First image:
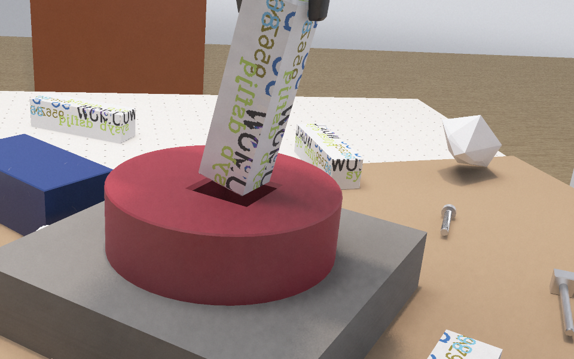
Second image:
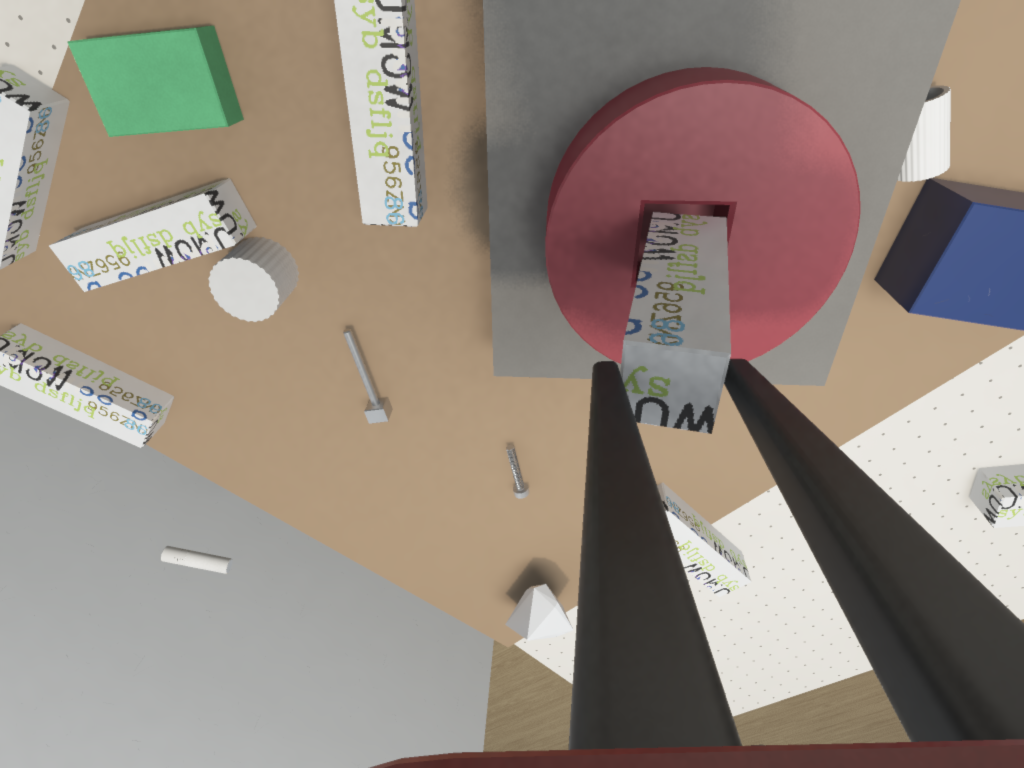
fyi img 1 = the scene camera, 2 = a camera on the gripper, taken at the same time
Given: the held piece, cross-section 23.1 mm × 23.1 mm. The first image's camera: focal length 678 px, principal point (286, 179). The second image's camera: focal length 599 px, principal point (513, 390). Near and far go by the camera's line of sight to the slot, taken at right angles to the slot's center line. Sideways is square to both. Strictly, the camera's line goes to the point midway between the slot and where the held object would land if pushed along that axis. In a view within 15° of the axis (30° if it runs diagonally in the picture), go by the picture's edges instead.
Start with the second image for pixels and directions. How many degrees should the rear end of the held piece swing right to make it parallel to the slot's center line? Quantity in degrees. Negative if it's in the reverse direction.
+11
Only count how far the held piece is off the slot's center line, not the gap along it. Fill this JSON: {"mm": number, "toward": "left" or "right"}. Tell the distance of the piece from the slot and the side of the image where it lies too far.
{"mm": 0.6, "toward": "right"}
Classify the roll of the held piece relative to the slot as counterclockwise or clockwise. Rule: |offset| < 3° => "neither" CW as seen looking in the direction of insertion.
neither
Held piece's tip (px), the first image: (234, 178)
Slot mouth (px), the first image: (235, 186)
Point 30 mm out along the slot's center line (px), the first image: (238, 121)
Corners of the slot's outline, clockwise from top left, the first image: (190, 188), (225, 170), (278, 185), (245, 204)
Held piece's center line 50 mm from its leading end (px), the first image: (264, 72)
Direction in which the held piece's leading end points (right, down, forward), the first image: [-0.28, 0.87, 0.41]
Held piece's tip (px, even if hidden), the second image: (684, 247)
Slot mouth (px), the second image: (681, 246)
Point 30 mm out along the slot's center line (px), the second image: (698, 283)
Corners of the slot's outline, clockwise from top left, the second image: (645, 205), (731, 206), (715, 284), (635, 283)
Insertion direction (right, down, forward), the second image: [0.06, -0.57, 0.82]
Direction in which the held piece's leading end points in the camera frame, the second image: [0.26, -0.58, 0.77]
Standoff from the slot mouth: 4.1 mm
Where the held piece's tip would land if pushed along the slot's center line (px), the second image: (681, 243)
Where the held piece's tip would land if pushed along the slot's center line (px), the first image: (233, 187)
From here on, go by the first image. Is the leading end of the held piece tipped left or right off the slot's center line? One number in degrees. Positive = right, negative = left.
-11
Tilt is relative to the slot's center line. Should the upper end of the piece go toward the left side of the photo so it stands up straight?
Yes
